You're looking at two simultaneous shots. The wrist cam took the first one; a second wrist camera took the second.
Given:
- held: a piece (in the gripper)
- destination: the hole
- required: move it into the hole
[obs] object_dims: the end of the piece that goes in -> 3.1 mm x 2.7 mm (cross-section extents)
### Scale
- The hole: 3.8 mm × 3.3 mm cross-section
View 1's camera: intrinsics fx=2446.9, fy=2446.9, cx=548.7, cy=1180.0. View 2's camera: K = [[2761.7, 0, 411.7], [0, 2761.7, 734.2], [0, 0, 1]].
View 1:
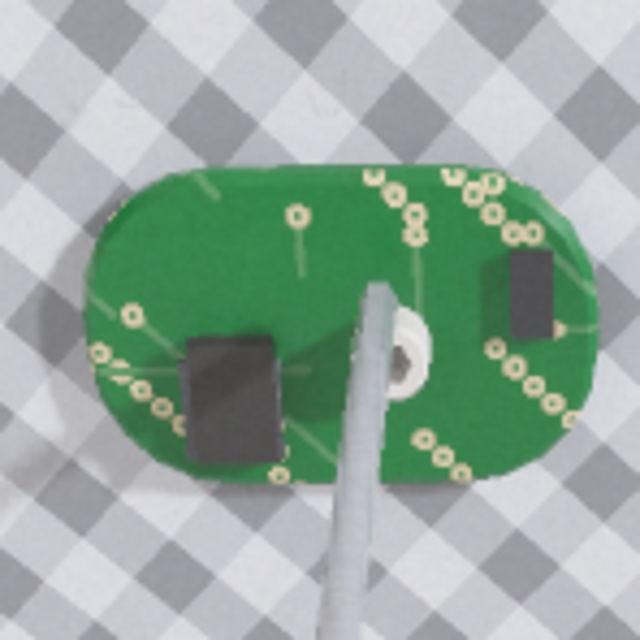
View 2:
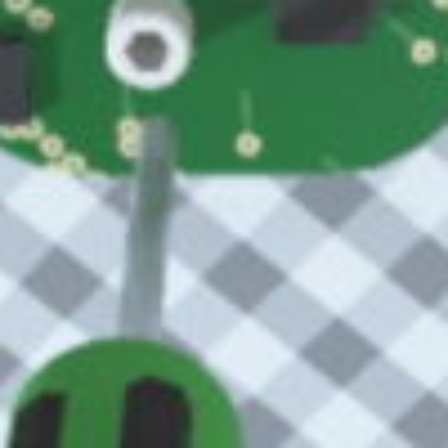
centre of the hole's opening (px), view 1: (389,364)
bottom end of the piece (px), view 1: (379,297)
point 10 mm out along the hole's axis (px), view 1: (385,413)
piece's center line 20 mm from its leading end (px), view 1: (362,436)
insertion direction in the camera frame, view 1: [-0.01, -0.64, 0.77]
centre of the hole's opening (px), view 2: (148,51)
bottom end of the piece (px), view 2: (158,132)
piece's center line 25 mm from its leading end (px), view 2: (146,244)
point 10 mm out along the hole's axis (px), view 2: (140,111)
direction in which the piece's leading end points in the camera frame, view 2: [-0.05, -0.50, 0.86]
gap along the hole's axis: 2 mm
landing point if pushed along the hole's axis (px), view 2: (159,123)
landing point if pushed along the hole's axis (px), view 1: (379,290)
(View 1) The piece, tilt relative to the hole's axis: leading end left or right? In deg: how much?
1° right
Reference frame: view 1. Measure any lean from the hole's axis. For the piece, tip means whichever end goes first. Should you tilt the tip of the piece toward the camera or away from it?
away
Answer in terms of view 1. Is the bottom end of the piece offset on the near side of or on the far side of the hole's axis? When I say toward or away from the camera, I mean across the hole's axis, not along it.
near side
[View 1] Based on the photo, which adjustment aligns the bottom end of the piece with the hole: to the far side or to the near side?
far side
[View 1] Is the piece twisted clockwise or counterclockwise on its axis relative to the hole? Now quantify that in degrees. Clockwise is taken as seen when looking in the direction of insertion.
Can't tell exactly from this view: probably between 16° clockwise and 12° counterclockwise. A closer look or another angle would help.
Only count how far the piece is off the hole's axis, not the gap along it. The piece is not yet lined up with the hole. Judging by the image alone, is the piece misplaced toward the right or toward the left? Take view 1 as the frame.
Toward the left
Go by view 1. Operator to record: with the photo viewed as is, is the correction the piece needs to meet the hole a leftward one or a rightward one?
Rightward
